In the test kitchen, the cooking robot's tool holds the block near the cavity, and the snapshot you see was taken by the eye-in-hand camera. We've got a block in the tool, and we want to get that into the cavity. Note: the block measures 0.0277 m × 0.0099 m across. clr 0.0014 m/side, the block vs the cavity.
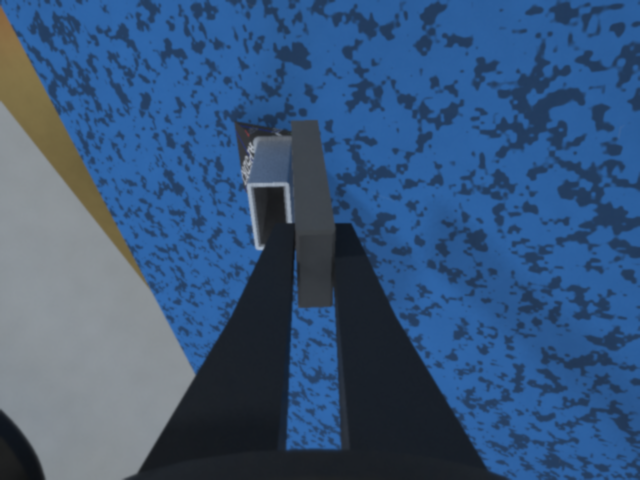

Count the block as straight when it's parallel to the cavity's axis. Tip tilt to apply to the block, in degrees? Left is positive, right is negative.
-3°

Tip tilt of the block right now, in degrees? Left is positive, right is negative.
+3°

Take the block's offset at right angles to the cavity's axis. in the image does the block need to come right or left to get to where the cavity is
left

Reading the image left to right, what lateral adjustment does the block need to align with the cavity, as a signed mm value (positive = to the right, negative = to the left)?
-11.2 mm

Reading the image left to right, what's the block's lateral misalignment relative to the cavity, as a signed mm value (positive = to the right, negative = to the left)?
+11.2 mm

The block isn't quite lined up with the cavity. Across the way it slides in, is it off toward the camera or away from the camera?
toward

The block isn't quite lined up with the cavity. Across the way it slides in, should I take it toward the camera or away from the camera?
away

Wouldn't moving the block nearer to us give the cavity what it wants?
No
